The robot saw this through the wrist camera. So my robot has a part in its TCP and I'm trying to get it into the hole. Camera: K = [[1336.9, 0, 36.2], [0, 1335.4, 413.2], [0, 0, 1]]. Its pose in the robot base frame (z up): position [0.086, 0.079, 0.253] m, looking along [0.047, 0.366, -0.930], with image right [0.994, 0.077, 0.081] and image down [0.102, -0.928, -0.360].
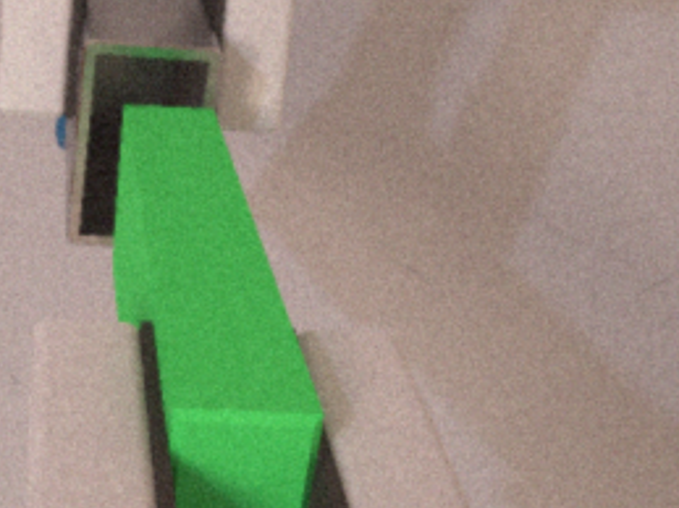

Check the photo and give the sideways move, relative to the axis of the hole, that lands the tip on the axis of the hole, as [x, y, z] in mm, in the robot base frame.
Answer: [-3.1, 2.4, 3.2]
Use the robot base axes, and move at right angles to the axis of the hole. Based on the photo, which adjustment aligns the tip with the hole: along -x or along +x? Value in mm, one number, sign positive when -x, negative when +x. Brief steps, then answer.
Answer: Move right ≈ -1.8 mm, along [0.95, 0.18, 0.24]
Move to the far side ≈ -4.7 mm, along [0.30, -0.57, -0.76]
x: -1.8 × 0.95 + -4.7 × 0.3 = -3.1 mm
Answer: 3.1
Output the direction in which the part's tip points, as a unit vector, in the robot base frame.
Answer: [0.00, 0.77, -0.63]
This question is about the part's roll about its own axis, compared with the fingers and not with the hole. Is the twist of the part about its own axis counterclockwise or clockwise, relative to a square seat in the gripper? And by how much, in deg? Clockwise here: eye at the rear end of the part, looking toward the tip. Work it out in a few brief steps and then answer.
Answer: Across its tip, its midline runs from [123, 185] to [198, 188]
Square in the fingers, that would run from [123, 185] to [198, 188]
So it's rolled about 0°
Answer: 0°
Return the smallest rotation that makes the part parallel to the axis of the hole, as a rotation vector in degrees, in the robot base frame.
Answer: [2, 0, 0]
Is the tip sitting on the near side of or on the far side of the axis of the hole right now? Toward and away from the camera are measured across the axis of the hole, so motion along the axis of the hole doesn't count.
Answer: far side
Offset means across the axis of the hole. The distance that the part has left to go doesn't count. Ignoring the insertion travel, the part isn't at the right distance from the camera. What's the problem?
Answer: It's too far from the camera.
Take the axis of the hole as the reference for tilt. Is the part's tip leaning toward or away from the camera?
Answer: It's leaning away from the camera.
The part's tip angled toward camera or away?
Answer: away
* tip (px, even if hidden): [161, 187]
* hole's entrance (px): [141, 151]
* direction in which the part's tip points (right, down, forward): [0.01, -0.49, 0.87]
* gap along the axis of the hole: 2.1 mm
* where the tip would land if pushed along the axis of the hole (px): [159, 181]
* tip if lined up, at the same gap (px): [142, 157]
